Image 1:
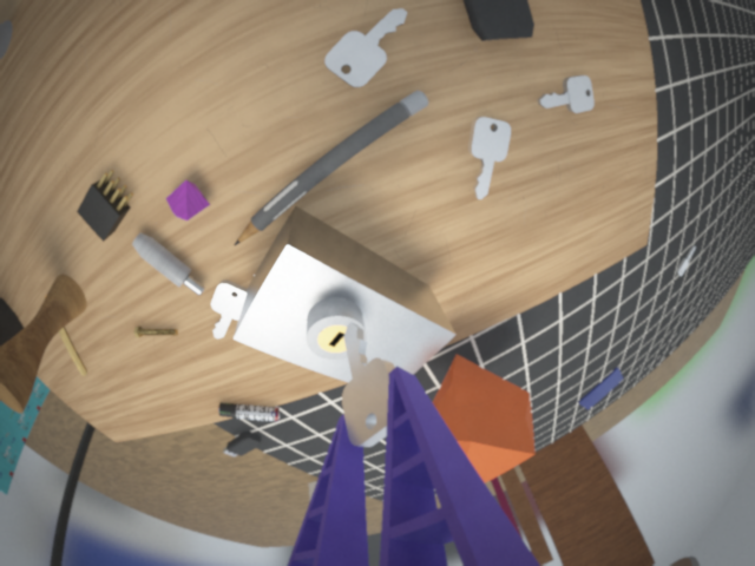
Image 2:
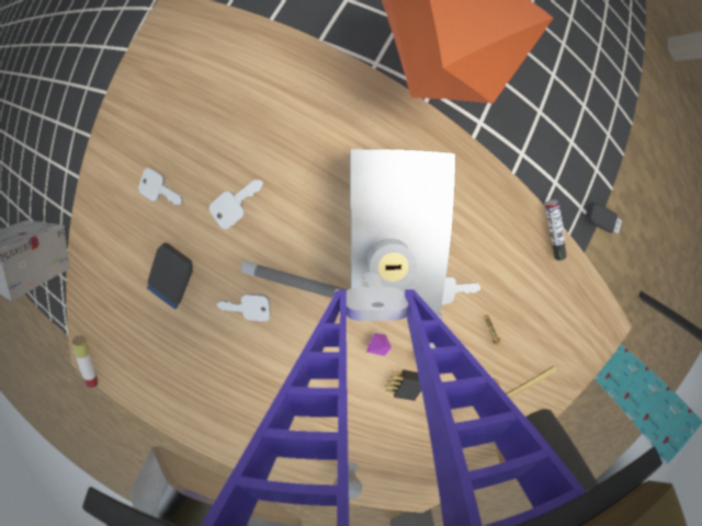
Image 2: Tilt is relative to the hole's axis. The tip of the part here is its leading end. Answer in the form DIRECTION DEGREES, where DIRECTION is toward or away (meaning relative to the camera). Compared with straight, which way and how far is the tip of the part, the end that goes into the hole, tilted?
away 3.7
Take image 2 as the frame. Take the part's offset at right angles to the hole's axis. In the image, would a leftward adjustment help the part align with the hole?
No
